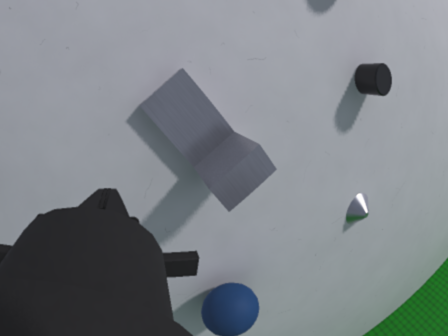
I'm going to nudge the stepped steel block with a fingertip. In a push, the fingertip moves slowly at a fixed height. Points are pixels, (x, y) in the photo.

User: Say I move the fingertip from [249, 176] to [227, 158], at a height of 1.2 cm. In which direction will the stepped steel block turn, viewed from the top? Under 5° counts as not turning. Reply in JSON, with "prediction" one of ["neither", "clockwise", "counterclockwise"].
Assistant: {"prediction": "neither"}
